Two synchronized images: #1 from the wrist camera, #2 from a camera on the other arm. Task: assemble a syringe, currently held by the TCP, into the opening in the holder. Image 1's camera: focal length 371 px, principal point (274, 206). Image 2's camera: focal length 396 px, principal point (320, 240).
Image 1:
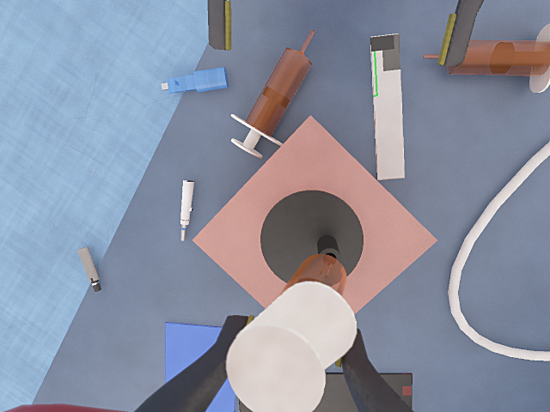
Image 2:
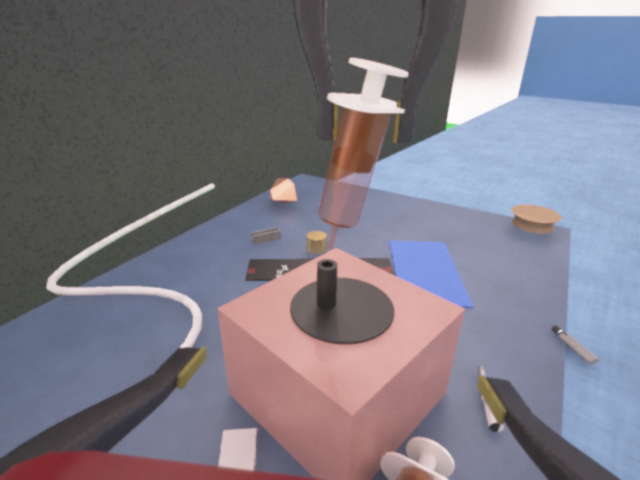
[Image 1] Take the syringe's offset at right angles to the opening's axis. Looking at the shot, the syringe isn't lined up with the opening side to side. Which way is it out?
Left

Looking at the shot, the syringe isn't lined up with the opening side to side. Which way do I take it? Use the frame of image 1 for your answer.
Right

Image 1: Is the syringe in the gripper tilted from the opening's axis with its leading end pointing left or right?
right

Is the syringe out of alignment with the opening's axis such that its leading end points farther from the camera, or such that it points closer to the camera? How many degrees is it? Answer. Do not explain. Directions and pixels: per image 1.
farther, 4 deg

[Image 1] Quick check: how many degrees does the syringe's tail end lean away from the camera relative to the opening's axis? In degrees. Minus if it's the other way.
-4
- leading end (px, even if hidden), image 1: (328, 264)
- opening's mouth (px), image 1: (329, 259)
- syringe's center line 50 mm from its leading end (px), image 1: (307, 305)
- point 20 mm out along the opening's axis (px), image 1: (332, 272)
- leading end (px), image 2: (329, 248)
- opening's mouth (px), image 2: (327, 264)
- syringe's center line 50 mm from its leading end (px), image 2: (353, 160)
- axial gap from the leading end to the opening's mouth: 10 mm
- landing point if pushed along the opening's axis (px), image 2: (329, 264)
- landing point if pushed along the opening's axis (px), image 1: (327, 258)

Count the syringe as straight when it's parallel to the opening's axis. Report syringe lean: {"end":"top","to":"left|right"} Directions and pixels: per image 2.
{"end":"top","to":"right"}
